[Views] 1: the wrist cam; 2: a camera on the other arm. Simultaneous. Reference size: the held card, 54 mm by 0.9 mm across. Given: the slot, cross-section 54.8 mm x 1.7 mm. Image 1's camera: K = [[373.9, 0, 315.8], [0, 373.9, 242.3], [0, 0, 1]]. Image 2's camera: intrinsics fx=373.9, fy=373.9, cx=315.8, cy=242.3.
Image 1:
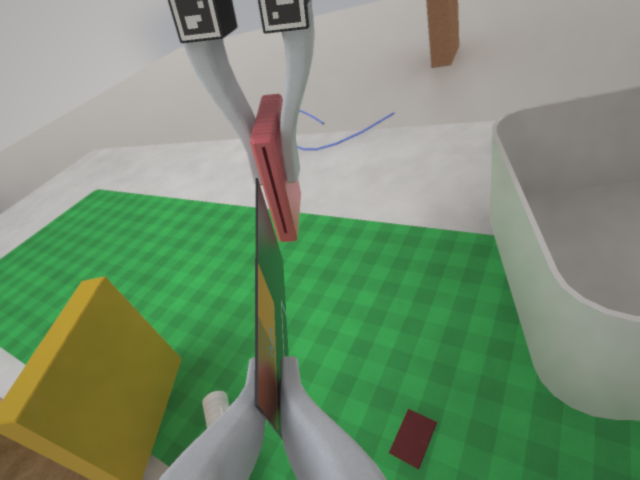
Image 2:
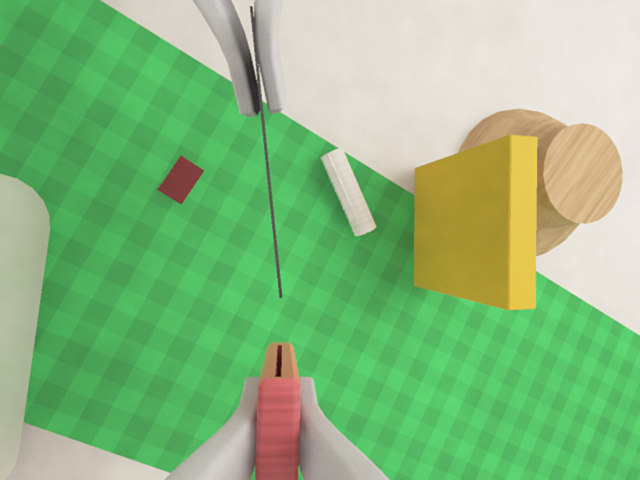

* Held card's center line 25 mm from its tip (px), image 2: (273, 225)
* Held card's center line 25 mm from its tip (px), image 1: (272, 269)
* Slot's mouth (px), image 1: (275, 195)
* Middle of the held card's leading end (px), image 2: (281, 298)
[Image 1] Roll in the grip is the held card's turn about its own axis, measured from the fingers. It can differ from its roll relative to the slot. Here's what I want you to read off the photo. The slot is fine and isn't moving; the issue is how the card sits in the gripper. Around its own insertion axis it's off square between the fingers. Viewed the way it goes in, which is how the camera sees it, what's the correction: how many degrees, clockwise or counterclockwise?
11.9 degrees clockwise
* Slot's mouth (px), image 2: (279, 357)
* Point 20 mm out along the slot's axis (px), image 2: (280, 296)
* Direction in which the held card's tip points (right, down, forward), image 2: [0.12, 0.98, -0.13]
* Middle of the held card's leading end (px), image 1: (271, 223)
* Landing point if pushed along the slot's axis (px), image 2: (279, 357)
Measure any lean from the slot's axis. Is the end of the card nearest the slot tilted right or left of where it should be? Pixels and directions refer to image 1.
left
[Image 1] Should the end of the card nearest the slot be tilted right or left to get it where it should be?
right
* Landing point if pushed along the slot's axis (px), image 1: (275, 194)
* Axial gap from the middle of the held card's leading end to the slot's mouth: 19.4 mm
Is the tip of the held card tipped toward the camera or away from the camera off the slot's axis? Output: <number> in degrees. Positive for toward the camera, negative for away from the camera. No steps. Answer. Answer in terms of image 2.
1.4
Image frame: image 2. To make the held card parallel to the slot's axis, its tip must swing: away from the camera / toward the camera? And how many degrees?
Away, 1.4°
